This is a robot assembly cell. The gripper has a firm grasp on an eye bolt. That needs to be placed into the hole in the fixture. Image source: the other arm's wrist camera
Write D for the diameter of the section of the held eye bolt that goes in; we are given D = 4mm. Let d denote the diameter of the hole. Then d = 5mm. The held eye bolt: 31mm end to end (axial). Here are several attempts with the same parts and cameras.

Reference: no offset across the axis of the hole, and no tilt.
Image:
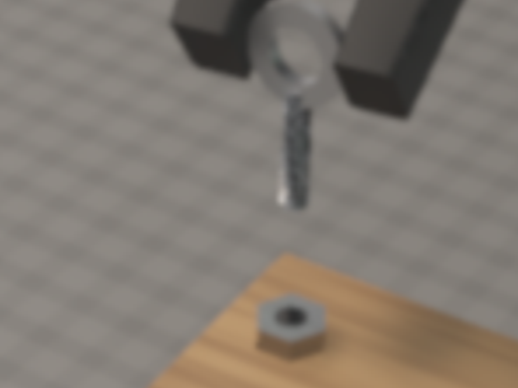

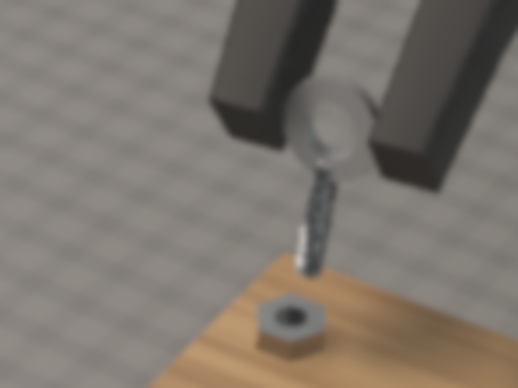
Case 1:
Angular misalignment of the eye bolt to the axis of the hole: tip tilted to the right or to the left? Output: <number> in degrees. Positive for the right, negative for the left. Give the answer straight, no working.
-7
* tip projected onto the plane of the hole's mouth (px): (306, 321)
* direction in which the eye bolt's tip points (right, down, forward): [-0.14, 0.68, 0.72]

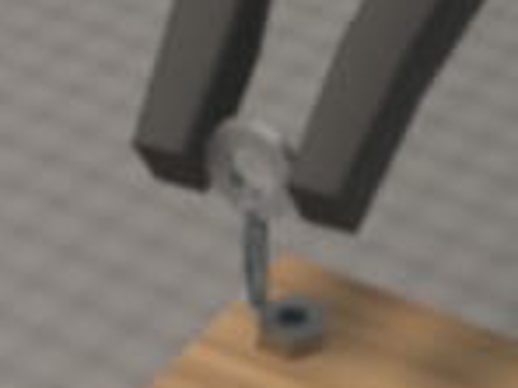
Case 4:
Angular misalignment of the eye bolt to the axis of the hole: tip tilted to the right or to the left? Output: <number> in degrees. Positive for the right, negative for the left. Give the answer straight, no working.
1
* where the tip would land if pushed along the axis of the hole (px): (254, 311)
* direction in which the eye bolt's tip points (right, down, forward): [-0.01, 0.64, 0.77]
